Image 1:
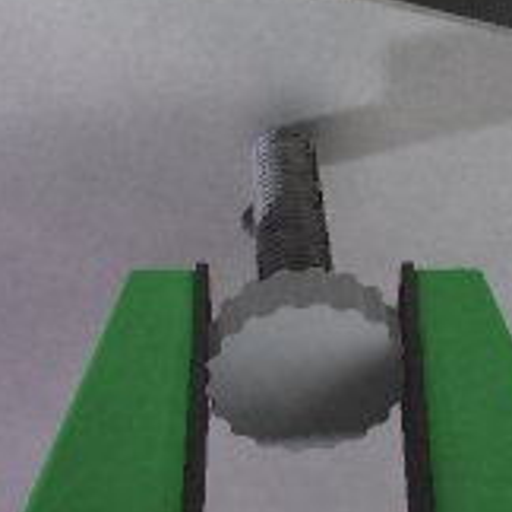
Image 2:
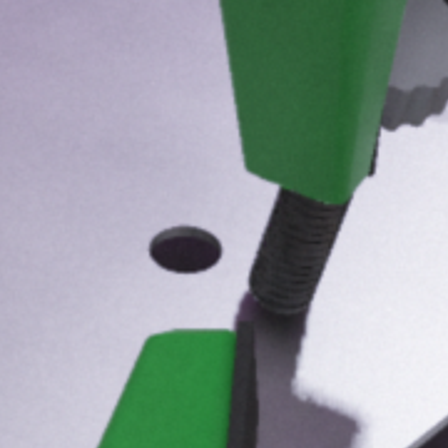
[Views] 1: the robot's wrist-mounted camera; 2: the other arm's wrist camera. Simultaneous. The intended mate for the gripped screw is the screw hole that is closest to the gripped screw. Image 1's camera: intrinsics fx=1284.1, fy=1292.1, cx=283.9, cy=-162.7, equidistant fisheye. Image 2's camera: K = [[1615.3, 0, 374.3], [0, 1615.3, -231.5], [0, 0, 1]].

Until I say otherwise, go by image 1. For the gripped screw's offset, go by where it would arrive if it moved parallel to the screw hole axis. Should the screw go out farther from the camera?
Yes

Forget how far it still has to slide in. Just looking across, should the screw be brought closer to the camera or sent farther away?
farther away

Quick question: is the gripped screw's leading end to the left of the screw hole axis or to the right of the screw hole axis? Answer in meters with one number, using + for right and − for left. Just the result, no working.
+0.0009

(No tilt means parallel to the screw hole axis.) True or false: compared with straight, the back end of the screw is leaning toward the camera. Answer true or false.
true

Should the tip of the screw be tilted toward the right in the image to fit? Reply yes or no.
yes

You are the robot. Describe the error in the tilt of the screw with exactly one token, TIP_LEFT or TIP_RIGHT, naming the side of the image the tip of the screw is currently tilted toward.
TIP_LEFT
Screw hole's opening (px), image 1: [275, 221]
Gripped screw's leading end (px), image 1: [282, 155]
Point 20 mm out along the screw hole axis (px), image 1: [274, 348]
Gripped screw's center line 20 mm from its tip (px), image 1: [293, 256]
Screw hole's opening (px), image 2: [185, 249]
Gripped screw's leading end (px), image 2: [280, 287]
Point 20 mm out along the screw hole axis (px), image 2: [197, 103]
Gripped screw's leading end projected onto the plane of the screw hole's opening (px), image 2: [279, 294]
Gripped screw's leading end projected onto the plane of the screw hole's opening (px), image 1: [282, 149]

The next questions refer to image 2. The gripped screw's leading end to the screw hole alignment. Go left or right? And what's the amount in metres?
0.0111 m left
